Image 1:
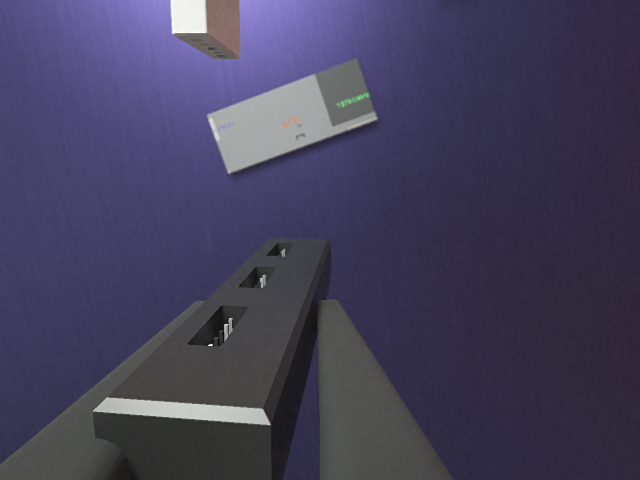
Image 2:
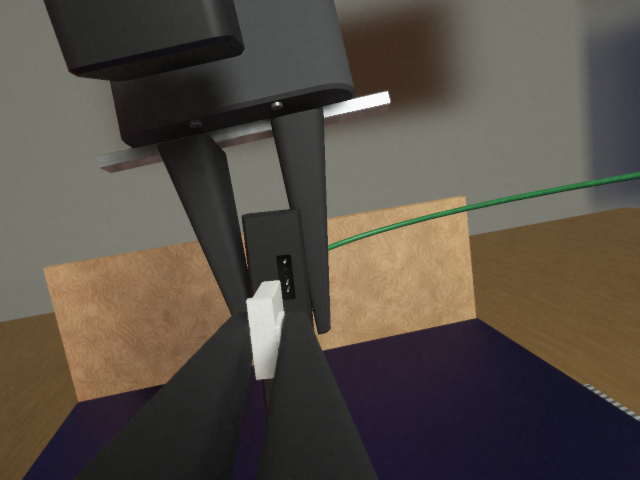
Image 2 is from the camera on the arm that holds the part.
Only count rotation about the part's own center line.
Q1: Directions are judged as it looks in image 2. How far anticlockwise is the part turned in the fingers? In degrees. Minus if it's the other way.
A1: +5
